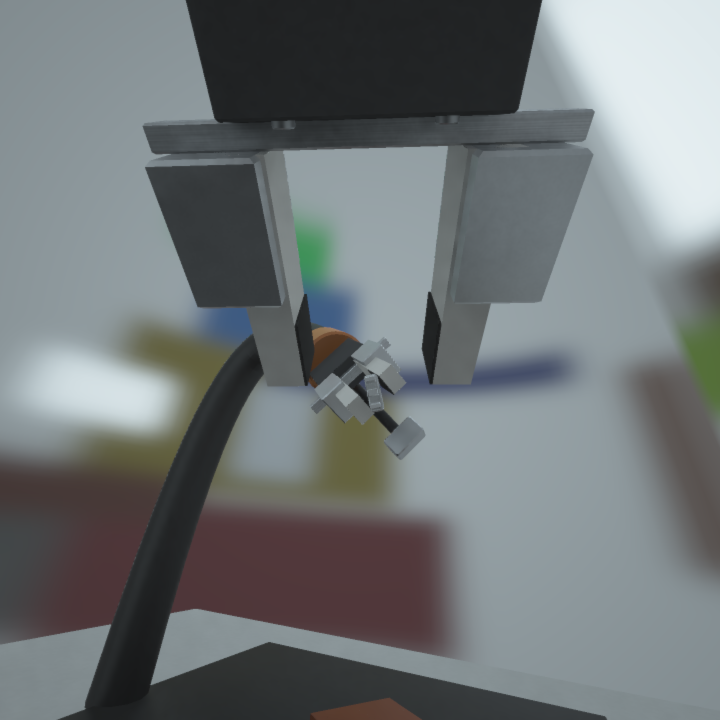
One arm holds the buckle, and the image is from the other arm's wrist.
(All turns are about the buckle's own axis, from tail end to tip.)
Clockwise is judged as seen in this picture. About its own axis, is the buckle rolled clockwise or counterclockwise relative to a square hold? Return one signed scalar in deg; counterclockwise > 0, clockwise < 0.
-31.5
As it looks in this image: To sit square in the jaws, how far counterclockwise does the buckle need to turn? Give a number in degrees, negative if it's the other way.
31.5
